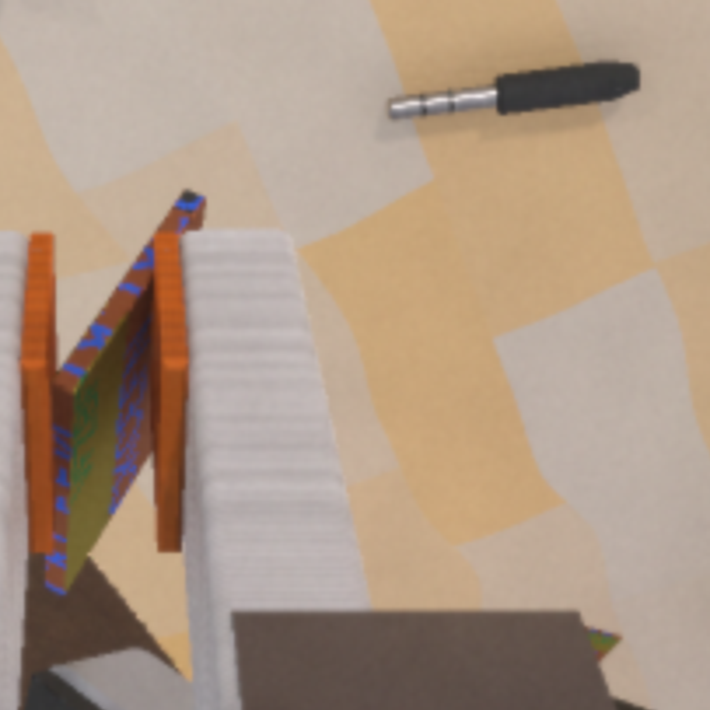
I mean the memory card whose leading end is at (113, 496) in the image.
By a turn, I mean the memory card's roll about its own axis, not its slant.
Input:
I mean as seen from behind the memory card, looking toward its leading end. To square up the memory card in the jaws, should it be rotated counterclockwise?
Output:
yes
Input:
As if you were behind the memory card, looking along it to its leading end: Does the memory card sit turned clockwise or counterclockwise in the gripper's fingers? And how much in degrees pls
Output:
28° clockwise
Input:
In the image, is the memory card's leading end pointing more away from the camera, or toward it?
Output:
away
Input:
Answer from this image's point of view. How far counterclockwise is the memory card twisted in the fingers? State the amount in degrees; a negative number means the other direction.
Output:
-28
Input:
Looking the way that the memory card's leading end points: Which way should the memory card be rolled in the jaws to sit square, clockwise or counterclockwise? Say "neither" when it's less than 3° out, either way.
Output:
counterclockwise
